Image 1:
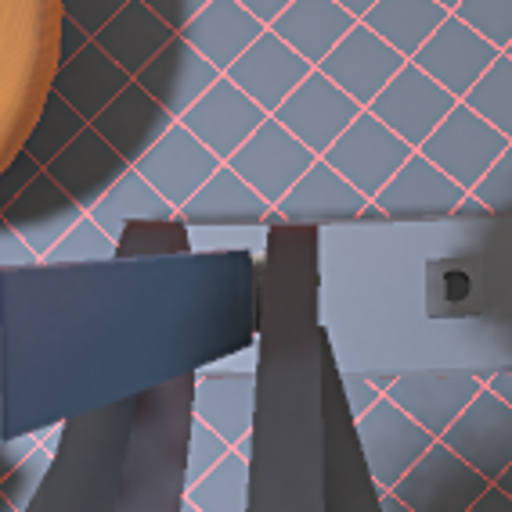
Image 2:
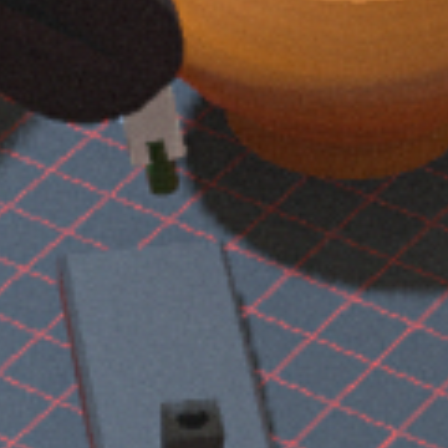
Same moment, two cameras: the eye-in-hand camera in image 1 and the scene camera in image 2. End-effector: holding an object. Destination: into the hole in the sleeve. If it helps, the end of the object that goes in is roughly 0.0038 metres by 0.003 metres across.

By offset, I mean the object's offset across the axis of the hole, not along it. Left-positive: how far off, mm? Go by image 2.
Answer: 3.4 mm

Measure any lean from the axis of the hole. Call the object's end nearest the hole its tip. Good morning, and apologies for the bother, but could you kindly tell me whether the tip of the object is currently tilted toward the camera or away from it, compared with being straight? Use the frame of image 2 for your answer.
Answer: Toward

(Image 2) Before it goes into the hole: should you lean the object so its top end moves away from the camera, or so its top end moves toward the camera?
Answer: toward

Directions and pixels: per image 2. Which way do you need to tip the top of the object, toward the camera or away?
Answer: toward

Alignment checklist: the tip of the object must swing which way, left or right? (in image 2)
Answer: left

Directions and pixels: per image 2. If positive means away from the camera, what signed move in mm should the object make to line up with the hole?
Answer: -15.4 mm

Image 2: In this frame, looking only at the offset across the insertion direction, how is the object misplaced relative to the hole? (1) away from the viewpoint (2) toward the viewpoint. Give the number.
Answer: 1

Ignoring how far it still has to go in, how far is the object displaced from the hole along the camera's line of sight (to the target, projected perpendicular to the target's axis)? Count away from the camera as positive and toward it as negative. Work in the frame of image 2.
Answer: +15.4 mm
